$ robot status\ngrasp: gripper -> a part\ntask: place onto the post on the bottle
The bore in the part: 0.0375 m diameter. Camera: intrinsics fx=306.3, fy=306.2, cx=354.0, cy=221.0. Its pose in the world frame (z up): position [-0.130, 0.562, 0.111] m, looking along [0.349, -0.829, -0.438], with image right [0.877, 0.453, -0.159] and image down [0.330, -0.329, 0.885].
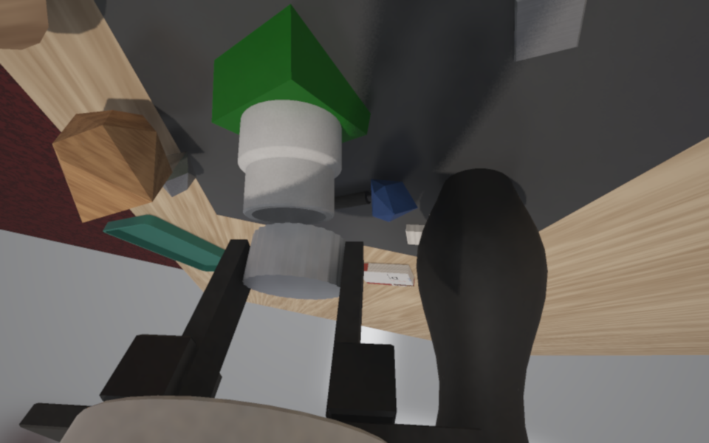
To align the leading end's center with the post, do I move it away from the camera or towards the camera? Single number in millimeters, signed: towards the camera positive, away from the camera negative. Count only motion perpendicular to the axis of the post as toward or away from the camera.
15.4
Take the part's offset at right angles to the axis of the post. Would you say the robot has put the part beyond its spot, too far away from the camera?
Yes
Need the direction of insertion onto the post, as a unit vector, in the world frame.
[-0.26, 0.15, -0.95]
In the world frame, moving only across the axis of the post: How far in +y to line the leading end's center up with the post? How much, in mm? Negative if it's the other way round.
13.1
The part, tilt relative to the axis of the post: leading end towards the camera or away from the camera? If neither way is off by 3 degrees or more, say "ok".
Away
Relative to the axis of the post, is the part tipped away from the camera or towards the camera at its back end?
Towards
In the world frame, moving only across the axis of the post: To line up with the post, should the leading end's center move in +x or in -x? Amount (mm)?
-x, 8.6 mm
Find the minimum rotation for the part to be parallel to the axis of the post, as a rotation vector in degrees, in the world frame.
[10, 10, -1]
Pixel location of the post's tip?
[289, 216]
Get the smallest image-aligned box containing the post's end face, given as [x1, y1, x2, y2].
[244, 205, 332, 224]
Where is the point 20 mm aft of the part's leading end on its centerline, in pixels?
[295, 285]
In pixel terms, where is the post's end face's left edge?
[245, 215]
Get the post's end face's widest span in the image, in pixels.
88 px
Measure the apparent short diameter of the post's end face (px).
19 px
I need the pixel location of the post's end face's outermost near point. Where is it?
[289, 205]
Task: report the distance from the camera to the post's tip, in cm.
13.0 cm
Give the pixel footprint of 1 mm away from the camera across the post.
0.5
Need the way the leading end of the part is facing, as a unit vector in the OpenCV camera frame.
[0.06, -0.90, 0.44]
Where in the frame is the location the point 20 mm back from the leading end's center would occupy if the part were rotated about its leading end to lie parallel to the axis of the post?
[300, 287]
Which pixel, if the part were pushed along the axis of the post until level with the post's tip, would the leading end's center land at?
[301, 224]
